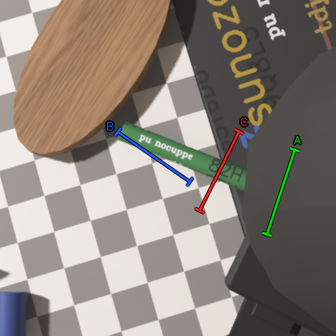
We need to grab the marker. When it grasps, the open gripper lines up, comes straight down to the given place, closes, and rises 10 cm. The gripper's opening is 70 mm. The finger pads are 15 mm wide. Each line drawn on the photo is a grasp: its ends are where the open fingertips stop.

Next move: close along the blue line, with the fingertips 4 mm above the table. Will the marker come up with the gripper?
No.
